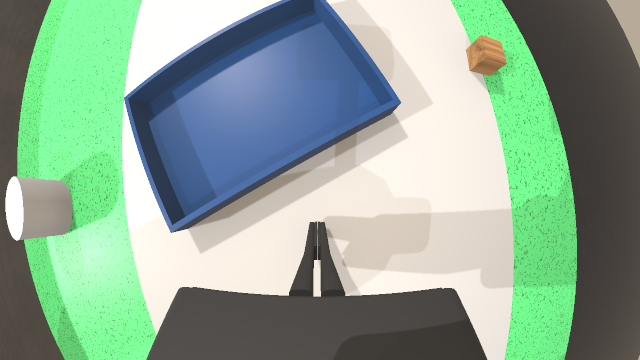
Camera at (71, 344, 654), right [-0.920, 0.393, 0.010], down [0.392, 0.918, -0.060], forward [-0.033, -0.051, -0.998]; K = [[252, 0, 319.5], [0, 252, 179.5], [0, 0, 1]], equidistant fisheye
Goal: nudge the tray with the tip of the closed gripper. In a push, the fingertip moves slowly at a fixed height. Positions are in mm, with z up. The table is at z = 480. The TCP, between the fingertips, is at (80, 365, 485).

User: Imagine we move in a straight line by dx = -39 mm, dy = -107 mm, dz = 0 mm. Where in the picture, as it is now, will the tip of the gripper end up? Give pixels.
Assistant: (308, 70)

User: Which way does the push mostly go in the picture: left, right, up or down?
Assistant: up

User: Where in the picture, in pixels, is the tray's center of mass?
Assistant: (247, 101)

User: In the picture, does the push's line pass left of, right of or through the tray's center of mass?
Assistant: Right of it

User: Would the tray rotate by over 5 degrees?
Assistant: Yes.

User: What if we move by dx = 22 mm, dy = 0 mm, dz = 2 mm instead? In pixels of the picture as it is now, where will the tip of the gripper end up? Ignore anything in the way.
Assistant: (286, 241)

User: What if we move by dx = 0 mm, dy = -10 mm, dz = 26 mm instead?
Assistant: (310, 218)

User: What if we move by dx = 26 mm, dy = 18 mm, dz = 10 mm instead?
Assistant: (291, 271)
